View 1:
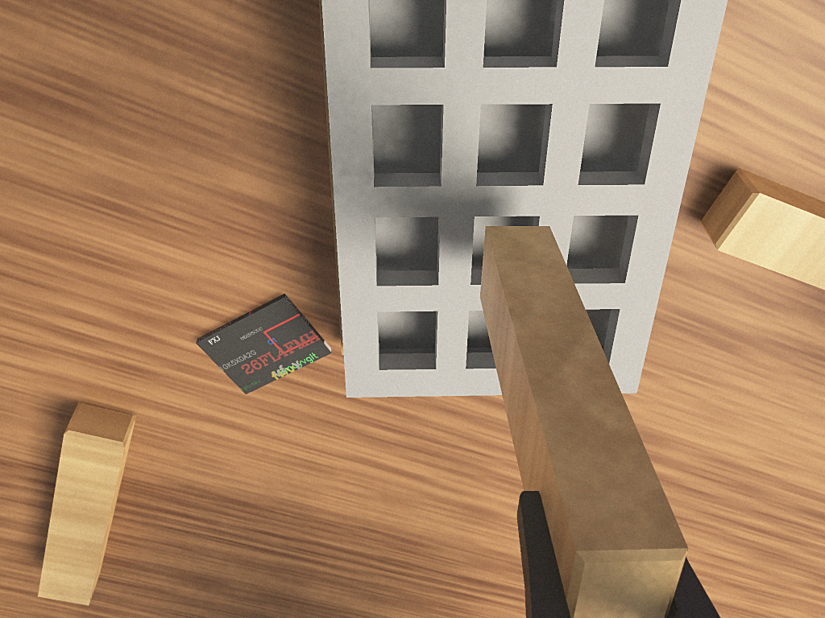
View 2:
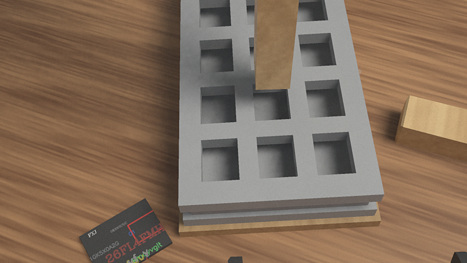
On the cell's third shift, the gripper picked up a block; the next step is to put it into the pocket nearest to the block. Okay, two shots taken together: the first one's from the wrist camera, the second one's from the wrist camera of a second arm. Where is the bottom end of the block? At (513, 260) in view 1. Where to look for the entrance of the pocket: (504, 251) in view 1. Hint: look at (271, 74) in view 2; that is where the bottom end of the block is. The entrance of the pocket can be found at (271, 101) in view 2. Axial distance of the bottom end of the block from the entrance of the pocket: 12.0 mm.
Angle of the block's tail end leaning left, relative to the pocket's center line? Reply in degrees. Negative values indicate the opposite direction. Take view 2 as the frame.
-0.9
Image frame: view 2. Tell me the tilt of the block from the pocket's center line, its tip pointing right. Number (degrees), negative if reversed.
-0.9
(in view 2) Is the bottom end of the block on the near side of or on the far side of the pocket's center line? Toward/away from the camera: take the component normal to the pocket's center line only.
far side
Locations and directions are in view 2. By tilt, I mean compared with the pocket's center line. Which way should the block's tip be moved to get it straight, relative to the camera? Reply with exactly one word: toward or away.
away
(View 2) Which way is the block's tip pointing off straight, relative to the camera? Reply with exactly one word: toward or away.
toward
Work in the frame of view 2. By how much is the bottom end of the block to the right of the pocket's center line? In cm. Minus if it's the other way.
-0.04
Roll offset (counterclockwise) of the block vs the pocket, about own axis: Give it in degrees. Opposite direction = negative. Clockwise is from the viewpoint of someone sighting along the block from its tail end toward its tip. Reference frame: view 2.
-1.1
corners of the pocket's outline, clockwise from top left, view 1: (474, 216), (539, 216), (532, 284), (470, 285)
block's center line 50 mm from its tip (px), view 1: (559, 405)
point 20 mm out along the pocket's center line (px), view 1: (515, 300)
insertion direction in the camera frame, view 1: [-0.03, -0.59, 0.81]
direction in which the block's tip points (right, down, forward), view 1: [-0.05, -0.54, 0.84]
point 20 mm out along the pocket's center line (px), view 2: (272, 72)
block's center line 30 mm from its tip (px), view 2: (274, 20)
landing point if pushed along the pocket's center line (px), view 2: (270, 91)
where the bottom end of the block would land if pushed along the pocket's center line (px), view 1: (506, 232)
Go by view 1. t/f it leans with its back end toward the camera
true
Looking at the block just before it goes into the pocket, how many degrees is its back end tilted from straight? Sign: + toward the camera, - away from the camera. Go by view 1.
+3.3°
